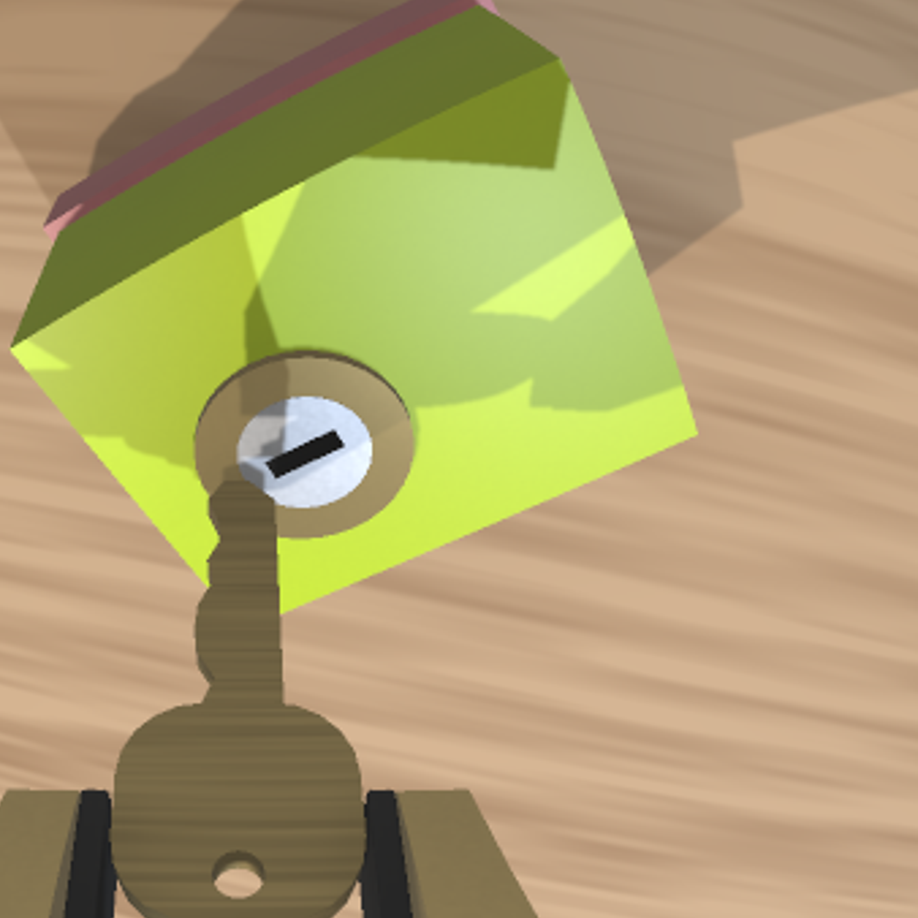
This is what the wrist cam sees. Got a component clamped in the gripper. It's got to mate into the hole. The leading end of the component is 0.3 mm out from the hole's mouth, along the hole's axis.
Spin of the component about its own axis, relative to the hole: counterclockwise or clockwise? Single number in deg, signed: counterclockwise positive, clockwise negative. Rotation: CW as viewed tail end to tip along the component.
-31
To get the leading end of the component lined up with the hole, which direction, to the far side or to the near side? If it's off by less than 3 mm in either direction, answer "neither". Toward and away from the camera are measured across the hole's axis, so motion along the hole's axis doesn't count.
Near side
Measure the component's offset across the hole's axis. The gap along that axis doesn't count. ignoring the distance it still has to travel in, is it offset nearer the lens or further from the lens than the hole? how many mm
further from the lens, 4 mm
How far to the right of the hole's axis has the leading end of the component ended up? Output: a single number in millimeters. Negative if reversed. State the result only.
-7
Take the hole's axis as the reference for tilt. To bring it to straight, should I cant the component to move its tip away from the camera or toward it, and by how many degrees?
Tip away from the camera, 6°
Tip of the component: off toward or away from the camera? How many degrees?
Toward, 6°
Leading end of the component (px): (236, 488)
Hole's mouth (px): (304, 454)
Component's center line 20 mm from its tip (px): (236, 636)
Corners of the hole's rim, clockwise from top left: (264, 462), (334, 428), (345, 446), (276, 478)
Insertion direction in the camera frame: [-0.01, -0.67, 0.74]
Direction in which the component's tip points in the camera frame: [-0.01, -0.75, 0.66]
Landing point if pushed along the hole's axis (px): (236, 486)
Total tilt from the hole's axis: 6 degrees
